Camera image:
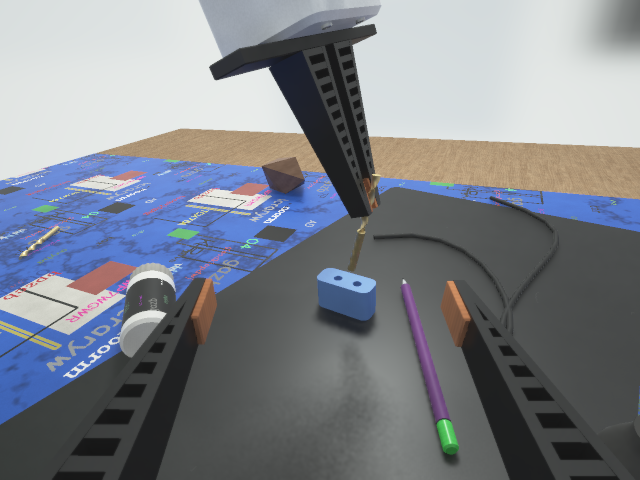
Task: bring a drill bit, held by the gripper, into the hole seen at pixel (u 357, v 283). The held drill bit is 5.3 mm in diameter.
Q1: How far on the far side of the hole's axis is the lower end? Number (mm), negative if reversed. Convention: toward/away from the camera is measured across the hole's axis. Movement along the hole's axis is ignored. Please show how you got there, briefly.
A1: Lower end at [351, 269], hole at [357, 283]
Gap along the axis ≈ 16.4 mm
Pushed straight in, it lands at [351, 290]
Its miss has a component of 6.5 px towards the camera
Scale that way ≈ 0.83 px/mm
Offset = 6.5 / 0.83 = 7.8 mm
=> -7.8
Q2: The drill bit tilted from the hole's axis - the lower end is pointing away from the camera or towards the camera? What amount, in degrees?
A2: 7 deg away
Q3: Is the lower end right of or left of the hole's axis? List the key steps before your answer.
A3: Lower end at [351, 269], hole at [357, 283]
Gap along the axis ≈ 16.4 mm
Pushed straight in, it lands at [351, 290]
Its miss has a component of 5.6 px left
Scale that way ≈ 1.46 px/mm
Offset = 5.6 / 1.46 = 3.8 mm
=> left
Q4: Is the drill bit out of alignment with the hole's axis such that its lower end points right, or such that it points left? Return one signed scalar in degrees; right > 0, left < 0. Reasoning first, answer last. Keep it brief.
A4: Lower end at [351, 269]
50 mm back along its center line: [368, 204]
If it were straight, that would be at [350, 198]
The difference has a component of 18.1 px right
At about 1.7 px/mm, that's 18.1 / 1.7 = 10.6 mm
Its rear end leans asin(10.6 / 50) = 12° that way, so its lower end points left
=> -12
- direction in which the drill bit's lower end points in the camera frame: [-0.15, 0.81, 0.57]
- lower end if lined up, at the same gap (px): [357, 263]
